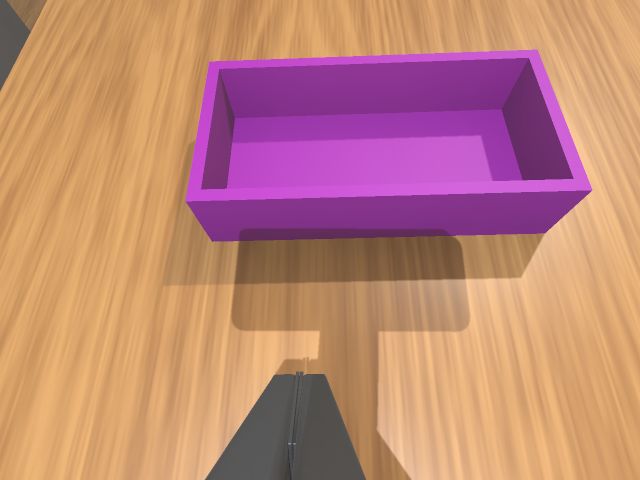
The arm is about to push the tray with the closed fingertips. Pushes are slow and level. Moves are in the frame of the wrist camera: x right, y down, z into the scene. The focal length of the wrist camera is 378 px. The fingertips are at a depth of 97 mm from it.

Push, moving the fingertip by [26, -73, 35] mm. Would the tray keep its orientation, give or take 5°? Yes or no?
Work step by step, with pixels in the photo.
The push goes from [300, 390] to [379, 140].
In the photo, it goes mostly up.
The center of mass is at [373, 152]. Projected to the push's height, it's at [374, 144].
The push's line passes through the center of mass.
Pushing up, through the center of mass, slides it with almost no turn.
Answer: Yes

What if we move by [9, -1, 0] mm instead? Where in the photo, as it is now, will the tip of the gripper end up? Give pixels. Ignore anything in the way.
[333, 388]
